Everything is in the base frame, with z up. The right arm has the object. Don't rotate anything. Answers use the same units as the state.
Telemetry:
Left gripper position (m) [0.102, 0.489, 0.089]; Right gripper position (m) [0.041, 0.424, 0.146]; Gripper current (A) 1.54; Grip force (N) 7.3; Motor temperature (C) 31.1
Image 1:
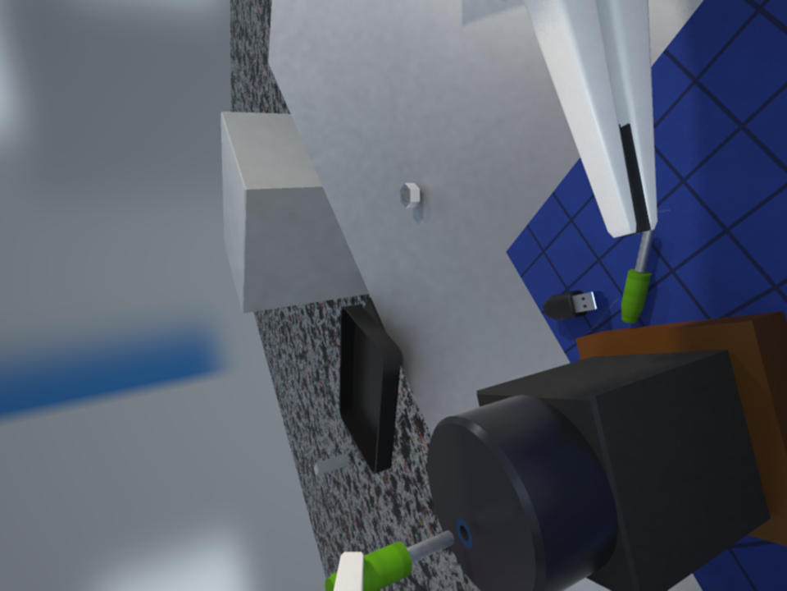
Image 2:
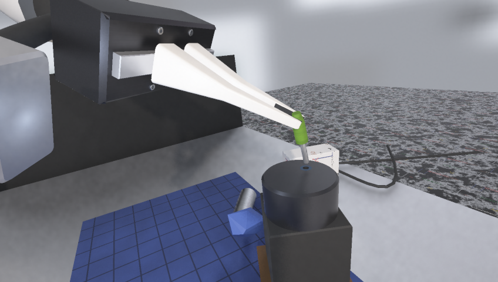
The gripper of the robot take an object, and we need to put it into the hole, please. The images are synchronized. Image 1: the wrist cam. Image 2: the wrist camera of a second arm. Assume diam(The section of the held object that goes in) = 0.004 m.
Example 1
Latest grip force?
7.3 N
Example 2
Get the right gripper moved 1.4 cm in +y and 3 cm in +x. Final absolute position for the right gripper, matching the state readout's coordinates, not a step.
[0.071, 0.438, 0.146]
